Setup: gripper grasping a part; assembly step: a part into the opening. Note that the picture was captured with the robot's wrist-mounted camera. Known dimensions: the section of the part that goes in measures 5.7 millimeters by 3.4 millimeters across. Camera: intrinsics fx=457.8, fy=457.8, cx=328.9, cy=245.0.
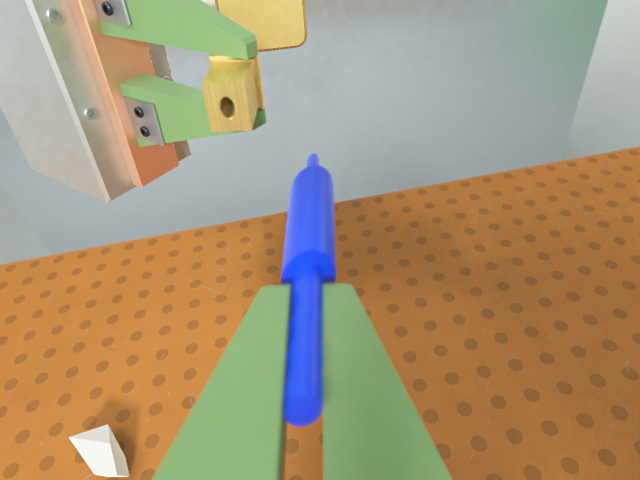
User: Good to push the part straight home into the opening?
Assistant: Not yet. Twist the part 16.0° anticlockwise, as seen from its rear end. Move the part 26.6 mm to the left and 4.3 mm nearer to the camera. Then slide it straight in.
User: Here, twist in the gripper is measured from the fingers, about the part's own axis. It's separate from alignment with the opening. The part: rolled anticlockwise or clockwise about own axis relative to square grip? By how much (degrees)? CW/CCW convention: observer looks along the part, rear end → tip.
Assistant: 16.0° clockwise
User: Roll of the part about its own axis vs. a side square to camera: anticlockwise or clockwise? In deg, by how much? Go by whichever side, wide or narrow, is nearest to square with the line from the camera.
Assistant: 11.3° clockwise
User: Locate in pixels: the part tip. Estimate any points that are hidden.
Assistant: (312, 159)
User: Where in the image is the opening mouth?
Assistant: (227, 107)
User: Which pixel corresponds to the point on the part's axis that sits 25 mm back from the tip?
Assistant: (310, 210)
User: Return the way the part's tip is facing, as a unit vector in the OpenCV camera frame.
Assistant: [-0.01, -0.64, 0.77]
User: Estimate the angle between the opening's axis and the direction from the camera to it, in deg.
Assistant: 25.5
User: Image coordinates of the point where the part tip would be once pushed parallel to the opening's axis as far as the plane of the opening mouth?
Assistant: (313, 142)
